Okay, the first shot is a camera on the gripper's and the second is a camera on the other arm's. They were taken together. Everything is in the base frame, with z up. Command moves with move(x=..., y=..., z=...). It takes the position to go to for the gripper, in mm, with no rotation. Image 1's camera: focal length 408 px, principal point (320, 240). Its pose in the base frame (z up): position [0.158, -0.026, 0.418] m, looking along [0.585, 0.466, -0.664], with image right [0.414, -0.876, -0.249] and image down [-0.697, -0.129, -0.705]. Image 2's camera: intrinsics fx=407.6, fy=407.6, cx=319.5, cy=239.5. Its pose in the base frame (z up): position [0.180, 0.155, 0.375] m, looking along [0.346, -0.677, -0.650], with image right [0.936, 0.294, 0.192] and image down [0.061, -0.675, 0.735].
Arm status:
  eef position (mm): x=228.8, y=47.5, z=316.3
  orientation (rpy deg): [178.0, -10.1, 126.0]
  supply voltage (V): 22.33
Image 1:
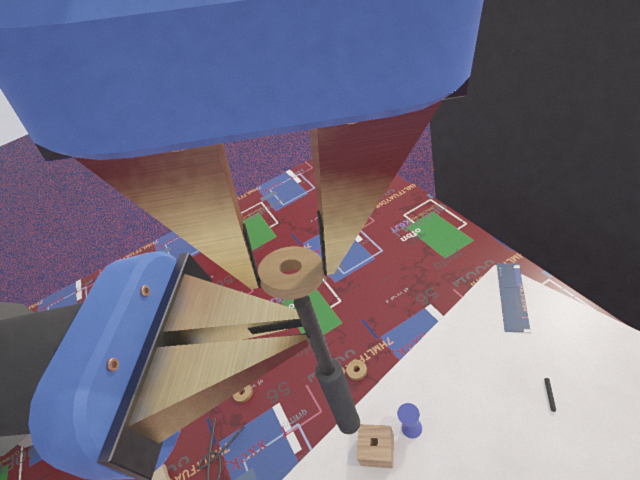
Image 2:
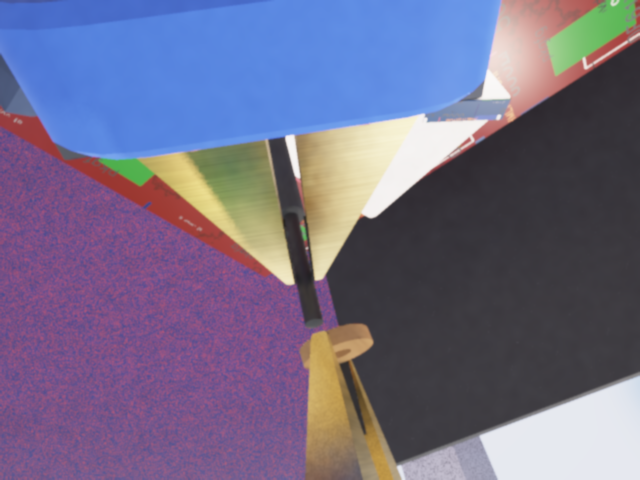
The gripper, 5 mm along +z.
move(x=228.8, y=47.5, z=321.3)
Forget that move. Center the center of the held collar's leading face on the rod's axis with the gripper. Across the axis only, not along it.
move(x=225.2, y=43.8, z=316.3)
